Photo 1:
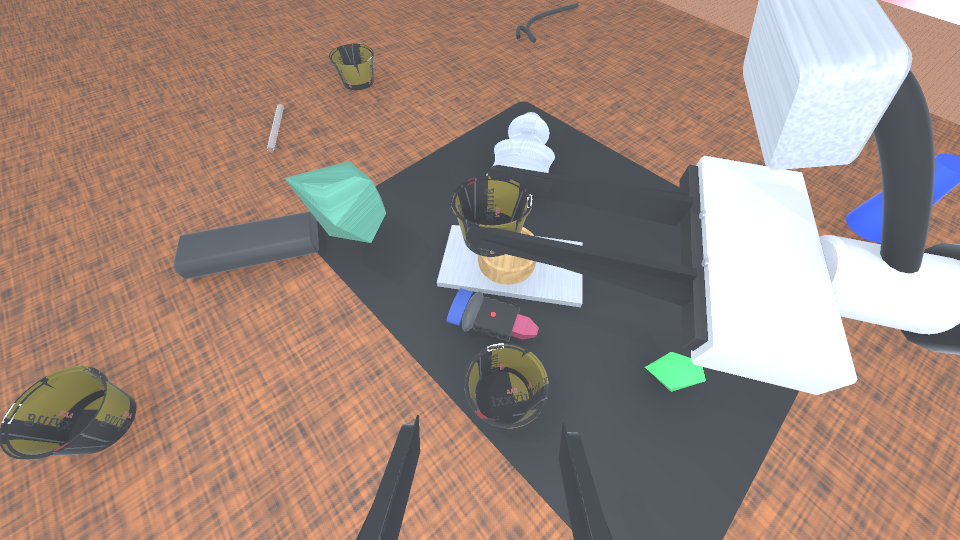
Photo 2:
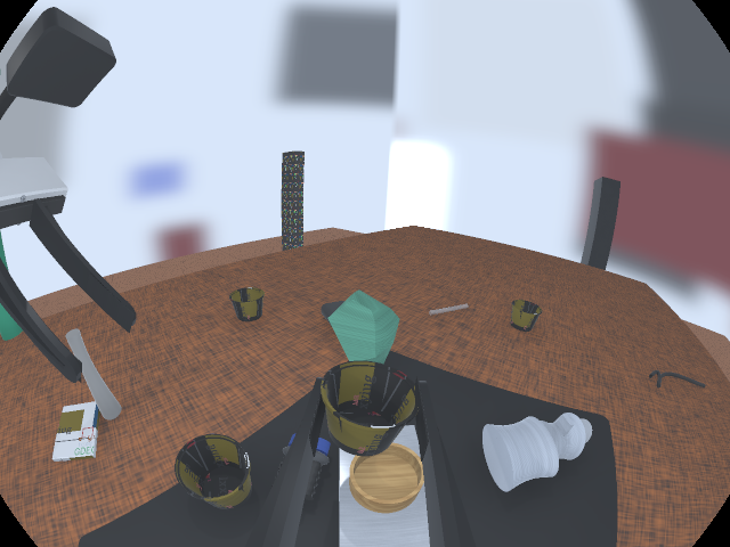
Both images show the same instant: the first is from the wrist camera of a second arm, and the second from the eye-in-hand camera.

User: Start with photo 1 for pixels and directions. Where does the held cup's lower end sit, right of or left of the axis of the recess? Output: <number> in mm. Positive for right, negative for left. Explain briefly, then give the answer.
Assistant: Bottom at [490, 237], recess at [508, 246]
Gap along the axis ≈ 28.7 mm
Pushed straight in, it lands at [489, 261]
Its miss has a component of 17.7 px left
Scale that way ≈ 1.34 px/mm
Offset = 17.7 / 1.34 = 13.2 mm
=> -13.2
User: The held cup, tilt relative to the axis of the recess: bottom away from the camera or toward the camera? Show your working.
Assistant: Bottom at [490, 237]
30 mm back along its center line: [491, 201]
If it were straight, that would be at [493, 206]
The difference has a component of 4.5 px away from the camera
At about 1.21 px/mm, that's 4.5 / 1.21 = 3.7 mm
Its top leans asin(3.7 / 30) = 7° that way, so its bottom points toward the camera
=> Toward
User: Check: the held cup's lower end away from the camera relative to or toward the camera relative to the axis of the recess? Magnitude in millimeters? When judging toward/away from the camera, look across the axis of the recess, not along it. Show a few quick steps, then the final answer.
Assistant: Photo 1: bottom at [490, 237], recess at [508, 246]
Photo 2: bottom at [361, 430], recess at [387, 471]
Let g be the gap along the axis, d the offset away from photo 1's camera, and s the offset to the right in photo 1
s ≈ -13.2 mm
In photo 1 it looks 4.5 mm out along the axis: 0.61 g + 0.79 d + 0.03 s = 4.5
In photo 2 it looks -19.7 mm across the axis (right is positive): 0.93 d + 0.36 s = -19.7
Solving: g = 28.8 mm, d = -16.1 mm
=> 16.1 mm toward
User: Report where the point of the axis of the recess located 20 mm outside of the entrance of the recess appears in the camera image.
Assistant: [510, 229]
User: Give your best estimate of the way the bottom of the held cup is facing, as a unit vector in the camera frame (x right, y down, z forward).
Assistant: [0.01, 0.66, 0.75]
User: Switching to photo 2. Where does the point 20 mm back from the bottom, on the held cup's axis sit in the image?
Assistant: [367, 406]
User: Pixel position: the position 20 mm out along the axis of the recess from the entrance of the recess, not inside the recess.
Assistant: [392, 455]
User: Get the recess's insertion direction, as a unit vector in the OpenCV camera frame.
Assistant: [-0.05, 0.94, 0.33]
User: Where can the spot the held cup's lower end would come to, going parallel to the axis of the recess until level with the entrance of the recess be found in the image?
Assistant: [359, 455]
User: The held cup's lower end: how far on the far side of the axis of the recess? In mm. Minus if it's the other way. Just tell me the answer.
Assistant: 8.8
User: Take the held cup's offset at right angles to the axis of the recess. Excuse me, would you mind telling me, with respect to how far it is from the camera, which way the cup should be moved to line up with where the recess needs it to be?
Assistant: Nearer the camera
